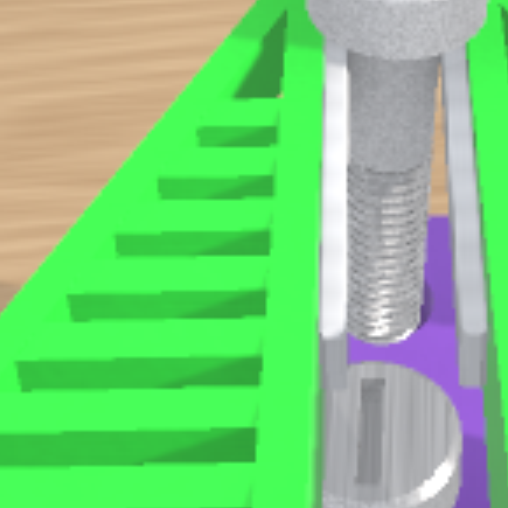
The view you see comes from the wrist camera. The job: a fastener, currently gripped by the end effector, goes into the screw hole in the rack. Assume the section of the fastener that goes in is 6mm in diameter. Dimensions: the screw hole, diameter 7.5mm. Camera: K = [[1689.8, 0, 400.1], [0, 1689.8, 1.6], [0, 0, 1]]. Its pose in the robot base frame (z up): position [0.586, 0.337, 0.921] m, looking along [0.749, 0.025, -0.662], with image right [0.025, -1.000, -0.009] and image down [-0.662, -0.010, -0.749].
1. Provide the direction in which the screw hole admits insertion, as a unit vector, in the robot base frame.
[0.00, 0.00, -1.00]
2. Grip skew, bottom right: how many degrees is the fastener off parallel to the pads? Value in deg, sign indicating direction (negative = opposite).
-3
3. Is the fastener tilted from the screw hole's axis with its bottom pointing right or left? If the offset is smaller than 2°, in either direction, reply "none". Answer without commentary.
Left
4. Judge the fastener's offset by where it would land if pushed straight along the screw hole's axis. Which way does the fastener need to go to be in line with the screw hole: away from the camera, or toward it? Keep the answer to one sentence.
It needs to go away from the camera.
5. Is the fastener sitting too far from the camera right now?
No
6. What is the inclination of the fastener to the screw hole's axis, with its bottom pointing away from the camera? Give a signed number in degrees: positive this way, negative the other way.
-6
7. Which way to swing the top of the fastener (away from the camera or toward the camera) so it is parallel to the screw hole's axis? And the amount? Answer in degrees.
6° toward
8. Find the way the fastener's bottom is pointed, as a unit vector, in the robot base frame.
[-0.10, 0.05, -0.99]
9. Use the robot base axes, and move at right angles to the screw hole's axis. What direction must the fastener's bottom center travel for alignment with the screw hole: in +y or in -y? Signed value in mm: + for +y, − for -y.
-0.1
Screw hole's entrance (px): (384, 301)
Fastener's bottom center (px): (380, 316)
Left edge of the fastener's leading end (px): (340, 316)
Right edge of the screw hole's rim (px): (433, 299)
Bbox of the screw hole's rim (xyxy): [336, 263, 433, 340]
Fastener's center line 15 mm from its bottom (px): (388, 161)
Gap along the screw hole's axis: 4.6 mm
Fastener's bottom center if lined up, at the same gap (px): (383, 262)
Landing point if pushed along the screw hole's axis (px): (381, 355)
